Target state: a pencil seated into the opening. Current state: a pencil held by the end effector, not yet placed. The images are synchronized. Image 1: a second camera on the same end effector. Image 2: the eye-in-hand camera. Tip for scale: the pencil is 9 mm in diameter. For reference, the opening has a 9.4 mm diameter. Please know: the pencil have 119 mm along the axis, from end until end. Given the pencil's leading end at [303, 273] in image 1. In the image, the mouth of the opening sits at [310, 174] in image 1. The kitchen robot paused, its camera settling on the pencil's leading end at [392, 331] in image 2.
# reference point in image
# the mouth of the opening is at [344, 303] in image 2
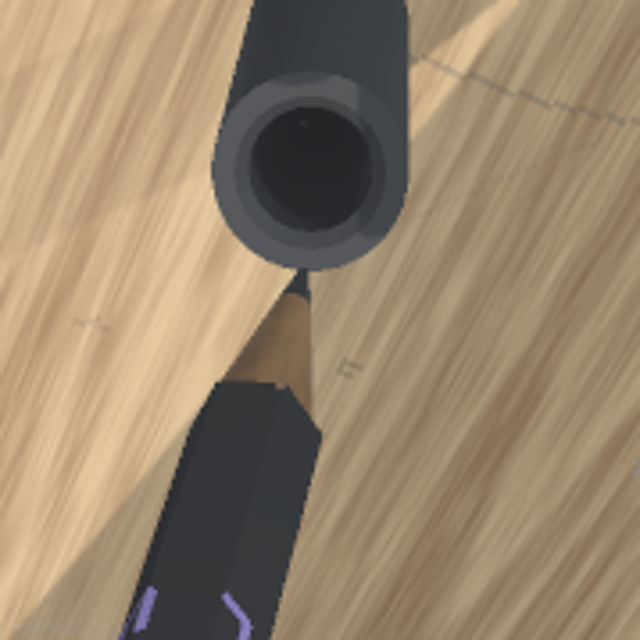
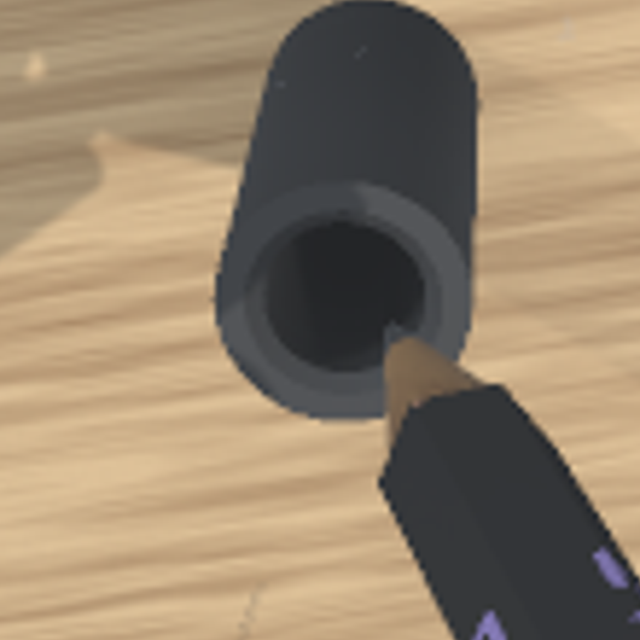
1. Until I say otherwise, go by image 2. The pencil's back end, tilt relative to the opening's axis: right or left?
Right
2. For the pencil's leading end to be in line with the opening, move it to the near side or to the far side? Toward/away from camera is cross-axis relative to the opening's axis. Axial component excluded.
Far side
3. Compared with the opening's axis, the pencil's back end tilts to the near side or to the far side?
Near side
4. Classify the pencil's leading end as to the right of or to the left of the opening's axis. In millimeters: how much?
Right, 3 mm
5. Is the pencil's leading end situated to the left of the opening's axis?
No
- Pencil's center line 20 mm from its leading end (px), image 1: [255, 435]
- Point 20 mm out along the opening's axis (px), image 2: [325, 435]
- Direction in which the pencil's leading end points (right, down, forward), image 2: [-0.32, -0.34, 0.89]
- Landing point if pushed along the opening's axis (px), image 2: [398, 269]
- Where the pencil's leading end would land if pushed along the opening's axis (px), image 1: [309, 225]
